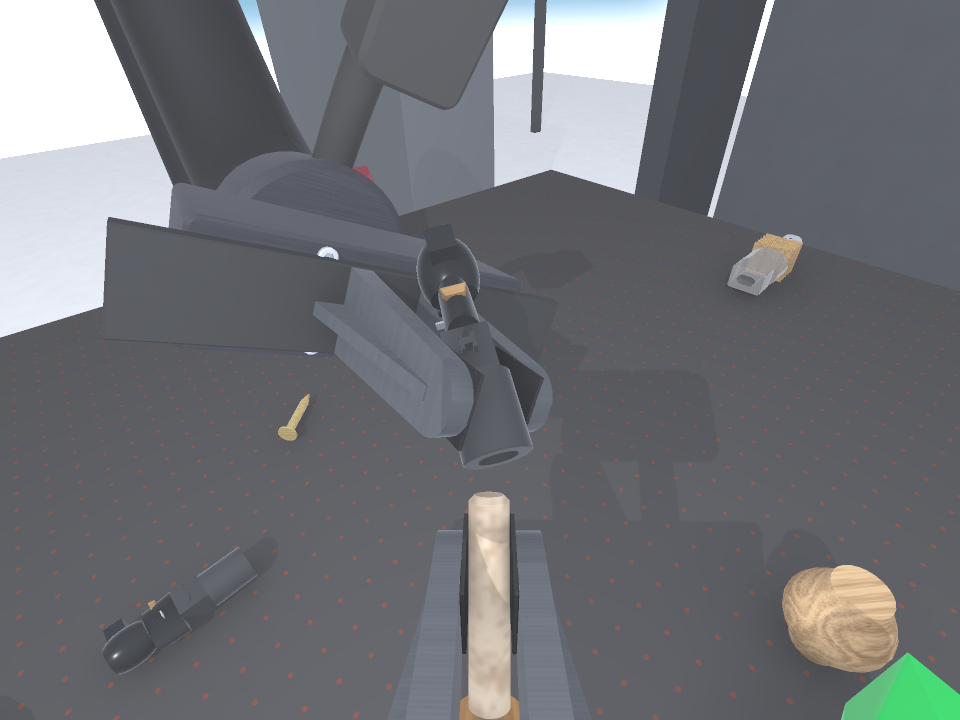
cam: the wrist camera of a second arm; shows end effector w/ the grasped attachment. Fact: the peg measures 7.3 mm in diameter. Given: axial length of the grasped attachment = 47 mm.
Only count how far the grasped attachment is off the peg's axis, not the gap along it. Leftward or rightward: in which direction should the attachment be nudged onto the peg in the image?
Leftward
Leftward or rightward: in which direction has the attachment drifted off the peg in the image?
Rightward
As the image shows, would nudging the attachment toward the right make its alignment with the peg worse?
Yes
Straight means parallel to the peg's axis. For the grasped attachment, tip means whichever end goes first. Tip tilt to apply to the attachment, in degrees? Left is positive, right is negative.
+15°
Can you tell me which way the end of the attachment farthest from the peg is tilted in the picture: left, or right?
Left
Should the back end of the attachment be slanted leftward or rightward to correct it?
It should be slanted rightward.
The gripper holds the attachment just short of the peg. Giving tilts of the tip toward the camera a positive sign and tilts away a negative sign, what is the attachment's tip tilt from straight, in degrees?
+19°
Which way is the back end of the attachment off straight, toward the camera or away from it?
Away from the camera, by 19°.
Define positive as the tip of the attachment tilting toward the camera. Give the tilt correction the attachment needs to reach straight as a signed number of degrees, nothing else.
-19
